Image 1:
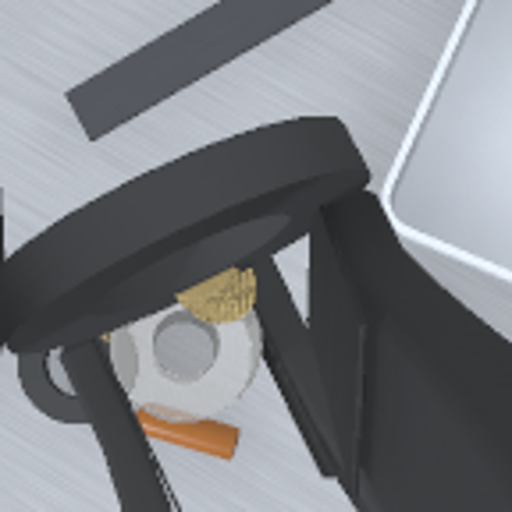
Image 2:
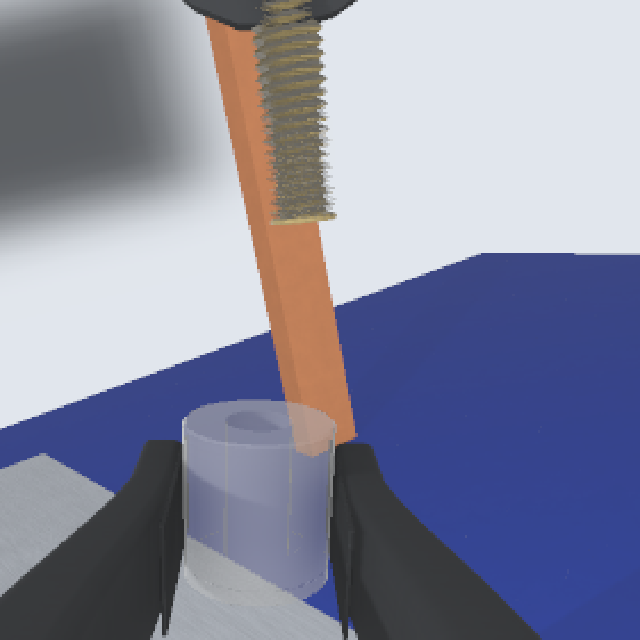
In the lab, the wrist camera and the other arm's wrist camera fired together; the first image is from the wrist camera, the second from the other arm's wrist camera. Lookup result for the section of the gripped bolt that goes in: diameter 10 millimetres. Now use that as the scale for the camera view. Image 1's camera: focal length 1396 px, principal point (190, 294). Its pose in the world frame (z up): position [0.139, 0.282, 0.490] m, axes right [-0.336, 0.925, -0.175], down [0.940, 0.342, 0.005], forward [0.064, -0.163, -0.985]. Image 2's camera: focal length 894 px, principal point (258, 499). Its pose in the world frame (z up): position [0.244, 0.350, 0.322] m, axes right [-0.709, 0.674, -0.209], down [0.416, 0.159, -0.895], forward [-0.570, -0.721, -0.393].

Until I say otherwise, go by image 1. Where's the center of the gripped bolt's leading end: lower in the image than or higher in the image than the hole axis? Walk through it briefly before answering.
Tip at (220, 288), hole at (186, 343)
Gap along the axis ≈ 29.2 mm
Pushed straight in, it lands at (212, 310)
Its miss has a component of 32.6 px toward the top of the picture
Scale that way ≈ 6.42 px/mm
Offset = 32.6 / 6.42 = 5.1 mm
So: higher
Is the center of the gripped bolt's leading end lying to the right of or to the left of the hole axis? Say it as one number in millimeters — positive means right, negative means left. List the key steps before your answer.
Tip at (220, 288), hole at (186, 343)
Gap along the axis ≈ 29.2 mm
Pushed straight in, it lands at (212, 310)
Its miss has a component of 26.2 px right
Scale that way ≈ 6.49 px/mm
Offset = 26.2 / 6.49 = 4.0 mm
So: 4.0
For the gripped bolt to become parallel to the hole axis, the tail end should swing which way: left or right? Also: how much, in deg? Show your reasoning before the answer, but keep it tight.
Tip at (220, 288)
50 mm back along its center line: (172, 233)
If it were straight, that would be at (242, 229)
The difference has a component of 70.6 px left
At about 10.19 px/mm, that's 70.6 / 10.19 = 6.9 mm
Its tail end leans asin(6.9 / 50) = 8° that way, so its tip points right
So: 8° right
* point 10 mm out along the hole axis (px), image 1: (187, 337)
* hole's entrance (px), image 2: (259, 420)
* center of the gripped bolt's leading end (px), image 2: (303, 222)
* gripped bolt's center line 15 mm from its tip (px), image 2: (293, 109)
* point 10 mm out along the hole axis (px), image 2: (260, 356)
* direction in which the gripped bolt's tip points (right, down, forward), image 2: [0.11, 0.94, 0.33]
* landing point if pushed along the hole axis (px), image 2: (296, 415)
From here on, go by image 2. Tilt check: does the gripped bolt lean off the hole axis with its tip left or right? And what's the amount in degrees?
7° right
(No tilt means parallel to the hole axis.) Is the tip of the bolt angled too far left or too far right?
Too far right
